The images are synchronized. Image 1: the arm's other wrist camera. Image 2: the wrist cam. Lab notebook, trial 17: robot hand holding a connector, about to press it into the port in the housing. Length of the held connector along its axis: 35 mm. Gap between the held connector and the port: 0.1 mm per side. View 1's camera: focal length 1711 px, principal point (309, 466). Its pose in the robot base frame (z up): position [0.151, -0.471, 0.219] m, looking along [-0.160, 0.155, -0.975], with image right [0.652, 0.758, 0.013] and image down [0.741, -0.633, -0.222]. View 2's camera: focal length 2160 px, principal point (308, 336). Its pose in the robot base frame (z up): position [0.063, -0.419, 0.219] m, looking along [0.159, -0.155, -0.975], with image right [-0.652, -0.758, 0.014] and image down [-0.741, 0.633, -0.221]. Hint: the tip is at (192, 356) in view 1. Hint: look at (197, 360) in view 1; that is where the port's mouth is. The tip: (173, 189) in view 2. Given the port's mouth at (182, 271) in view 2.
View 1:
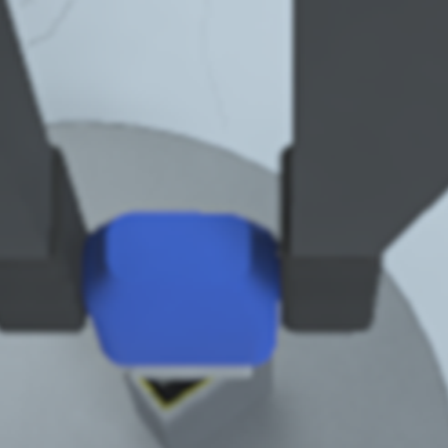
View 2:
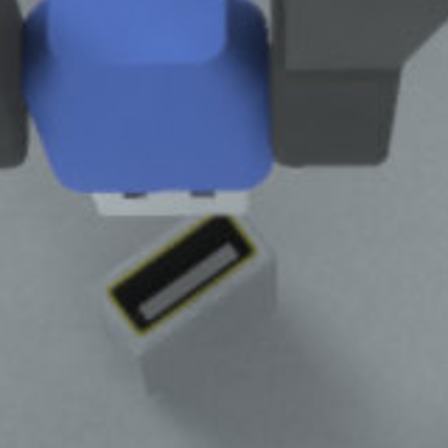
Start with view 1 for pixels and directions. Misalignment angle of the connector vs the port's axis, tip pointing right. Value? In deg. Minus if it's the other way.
-1.0
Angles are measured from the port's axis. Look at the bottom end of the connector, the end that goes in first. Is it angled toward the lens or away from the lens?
away
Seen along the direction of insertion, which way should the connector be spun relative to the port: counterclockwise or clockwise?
It should be spun counterclockwise.
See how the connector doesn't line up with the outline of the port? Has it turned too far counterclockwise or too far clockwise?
clockwise
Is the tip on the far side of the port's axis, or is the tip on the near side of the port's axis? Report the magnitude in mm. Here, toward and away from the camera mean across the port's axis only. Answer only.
near side, 3.4 mm
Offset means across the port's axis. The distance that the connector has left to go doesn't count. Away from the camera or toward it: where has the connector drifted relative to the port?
Toward it
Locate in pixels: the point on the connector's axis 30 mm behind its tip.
(181, 265)
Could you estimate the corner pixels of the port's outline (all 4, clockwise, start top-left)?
(139, 375), (230, 311), (255, 345), (165, 408)
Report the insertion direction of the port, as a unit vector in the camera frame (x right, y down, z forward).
[-0.01, 0.22, 0.97]
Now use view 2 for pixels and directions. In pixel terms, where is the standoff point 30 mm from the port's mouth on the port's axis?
(164, 168)
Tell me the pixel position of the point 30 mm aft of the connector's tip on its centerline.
(143, 49)
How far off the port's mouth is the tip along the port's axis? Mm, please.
13.1 mm
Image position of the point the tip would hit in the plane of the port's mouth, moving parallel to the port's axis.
(181, 232)
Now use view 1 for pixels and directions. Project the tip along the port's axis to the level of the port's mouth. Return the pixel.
(198, 390)
